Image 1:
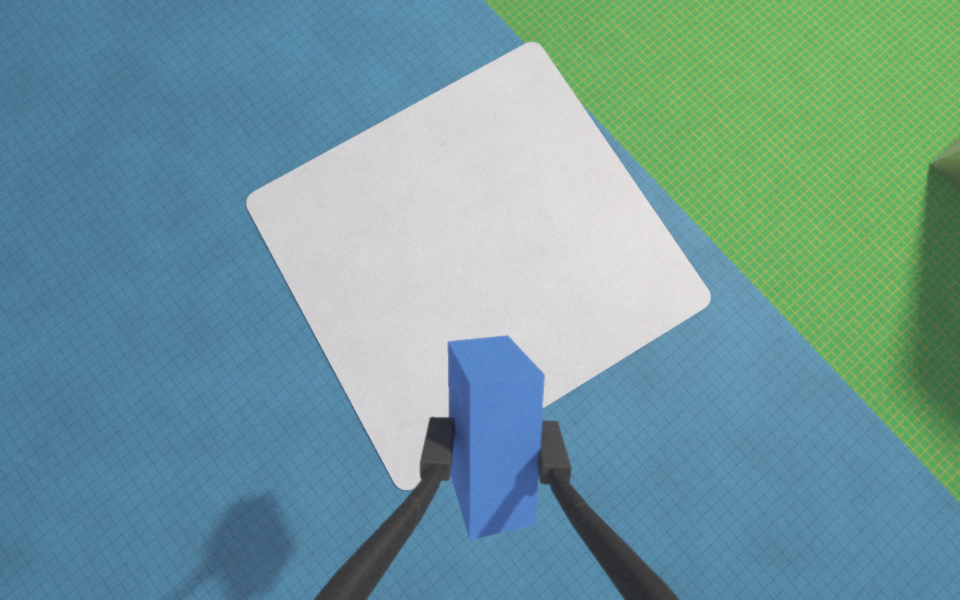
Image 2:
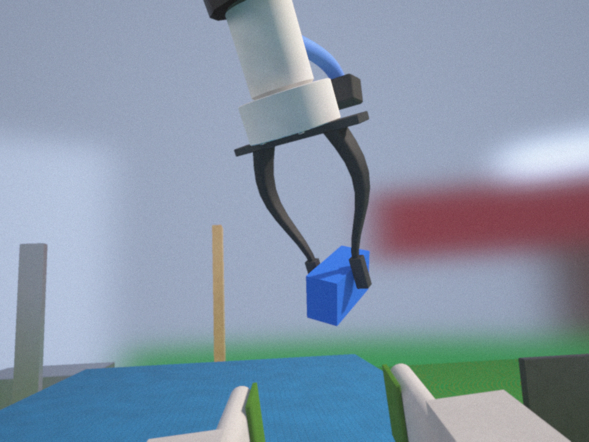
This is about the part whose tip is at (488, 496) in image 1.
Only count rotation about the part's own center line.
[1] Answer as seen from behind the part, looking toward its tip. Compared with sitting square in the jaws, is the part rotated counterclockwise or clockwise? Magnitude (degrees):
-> 16° counterclockwise

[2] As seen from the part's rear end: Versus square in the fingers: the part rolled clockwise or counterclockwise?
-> Counterclockwise

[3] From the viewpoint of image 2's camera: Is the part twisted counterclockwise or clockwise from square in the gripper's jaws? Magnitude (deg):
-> 16° clockwise

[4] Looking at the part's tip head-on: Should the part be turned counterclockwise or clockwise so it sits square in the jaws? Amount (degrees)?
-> 16° counterclockwise
